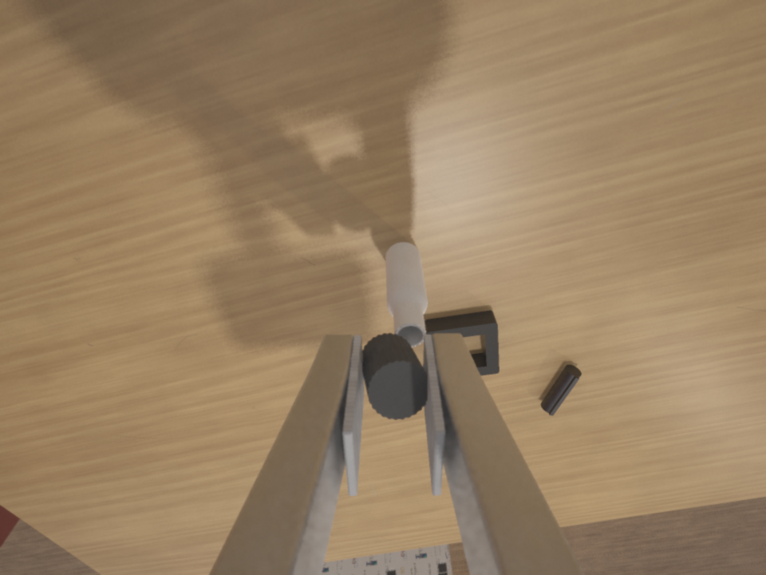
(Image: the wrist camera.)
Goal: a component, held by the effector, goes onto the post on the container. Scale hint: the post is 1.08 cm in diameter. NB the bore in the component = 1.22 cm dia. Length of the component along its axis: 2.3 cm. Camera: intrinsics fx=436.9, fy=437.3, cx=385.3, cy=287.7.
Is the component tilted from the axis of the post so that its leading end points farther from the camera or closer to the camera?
farther
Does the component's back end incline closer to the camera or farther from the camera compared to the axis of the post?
closer
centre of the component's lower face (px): [387, 358]
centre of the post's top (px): [410, 335]
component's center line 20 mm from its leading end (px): [397, 385]
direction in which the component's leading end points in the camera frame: [-0.14, -0.22, 0.96]
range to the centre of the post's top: 15.0 cm
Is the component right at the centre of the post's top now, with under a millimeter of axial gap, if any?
no
